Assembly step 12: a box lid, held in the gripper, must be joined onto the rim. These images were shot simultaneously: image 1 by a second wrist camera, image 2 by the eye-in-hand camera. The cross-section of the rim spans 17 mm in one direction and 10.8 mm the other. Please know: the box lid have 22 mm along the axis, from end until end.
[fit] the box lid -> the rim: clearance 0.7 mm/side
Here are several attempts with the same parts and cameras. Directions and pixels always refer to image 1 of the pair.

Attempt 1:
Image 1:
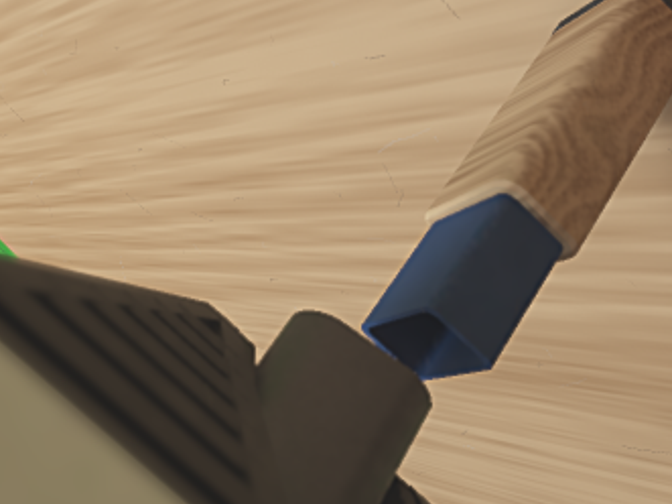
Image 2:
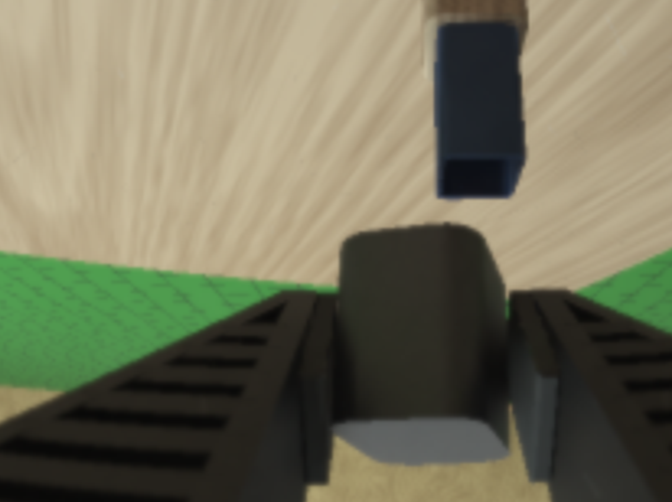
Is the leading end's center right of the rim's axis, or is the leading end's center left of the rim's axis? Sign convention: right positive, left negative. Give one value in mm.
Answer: -5.2

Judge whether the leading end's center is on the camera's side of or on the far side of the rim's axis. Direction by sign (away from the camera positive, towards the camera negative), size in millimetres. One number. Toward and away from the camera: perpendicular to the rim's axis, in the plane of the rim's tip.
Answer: -6.2

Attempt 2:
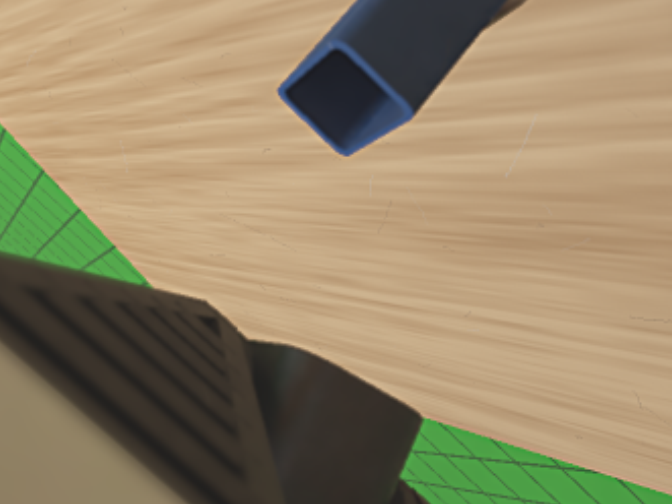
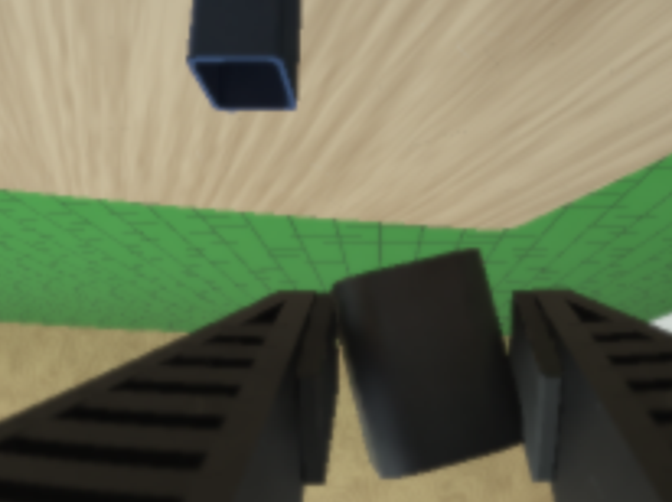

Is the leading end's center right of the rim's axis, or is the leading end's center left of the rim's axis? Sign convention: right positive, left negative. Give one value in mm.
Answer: 15.7

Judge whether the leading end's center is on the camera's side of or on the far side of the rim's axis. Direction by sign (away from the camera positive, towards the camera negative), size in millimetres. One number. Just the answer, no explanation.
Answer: 11.8
